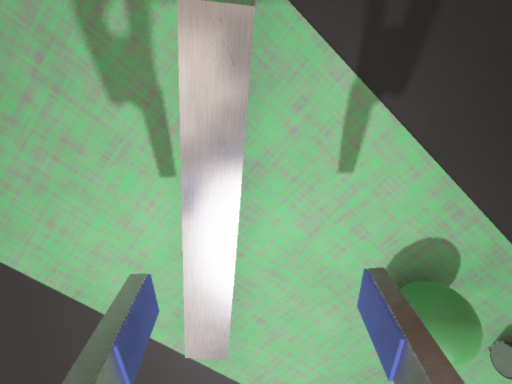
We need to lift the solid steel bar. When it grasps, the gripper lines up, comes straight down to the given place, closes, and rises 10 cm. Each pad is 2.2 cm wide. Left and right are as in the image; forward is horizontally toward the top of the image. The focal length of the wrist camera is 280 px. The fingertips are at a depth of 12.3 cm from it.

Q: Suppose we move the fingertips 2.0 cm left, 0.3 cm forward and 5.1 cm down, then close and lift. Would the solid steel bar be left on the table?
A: No

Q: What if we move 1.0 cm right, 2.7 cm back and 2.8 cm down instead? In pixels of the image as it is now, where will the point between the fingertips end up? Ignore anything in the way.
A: [274, 288]

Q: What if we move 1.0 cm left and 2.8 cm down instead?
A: [237, 251]
